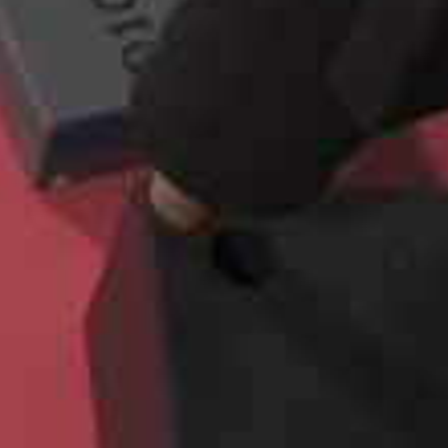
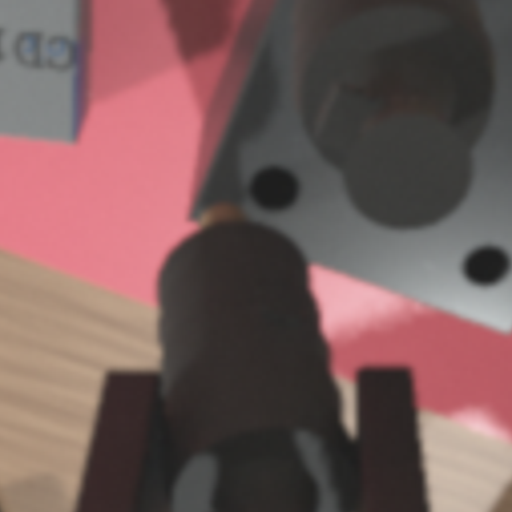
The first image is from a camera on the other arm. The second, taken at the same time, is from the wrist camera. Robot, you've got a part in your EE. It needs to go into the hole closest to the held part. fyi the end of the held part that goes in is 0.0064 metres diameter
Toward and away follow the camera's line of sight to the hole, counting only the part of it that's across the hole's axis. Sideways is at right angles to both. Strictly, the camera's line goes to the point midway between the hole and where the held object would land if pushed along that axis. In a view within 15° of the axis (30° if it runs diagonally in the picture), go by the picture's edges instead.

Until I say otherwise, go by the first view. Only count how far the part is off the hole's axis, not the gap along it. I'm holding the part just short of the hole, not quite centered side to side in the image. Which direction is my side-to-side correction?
Rightward.

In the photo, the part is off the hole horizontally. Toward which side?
The left side

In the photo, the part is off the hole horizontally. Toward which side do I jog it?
The right side

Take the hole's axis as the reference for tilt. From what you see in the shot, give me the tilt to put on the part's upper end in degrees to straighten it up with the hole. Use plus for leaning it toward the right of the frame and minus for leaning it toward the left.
-6.4°

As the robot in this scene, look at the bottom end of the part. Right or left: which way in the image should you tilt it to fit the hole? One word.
right

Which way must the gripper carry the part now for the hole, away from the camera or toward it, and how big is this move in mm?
Toward the camera, 1.1 mm.

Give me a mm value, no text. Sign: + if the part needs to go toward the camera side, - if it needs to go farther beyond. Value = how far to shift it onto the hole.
1.1

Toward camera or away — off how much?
1.1 mm away from the camera.

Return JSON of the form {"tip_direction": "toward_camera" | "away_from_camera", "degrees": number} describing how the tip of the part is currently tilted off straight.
{"tip_direction": "away_from_camera", "degrees": 3.6}
